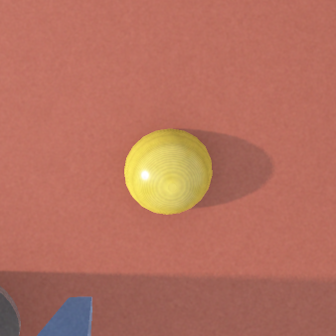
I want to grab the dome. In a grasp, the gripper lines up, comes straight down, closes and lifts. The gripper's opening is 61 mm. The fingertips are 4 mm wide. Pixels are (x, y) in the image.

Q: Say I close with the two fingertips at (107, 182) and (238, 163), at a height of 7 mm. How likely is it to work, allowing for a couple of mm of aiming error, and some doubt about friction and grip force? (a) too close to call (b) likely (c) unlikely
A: a
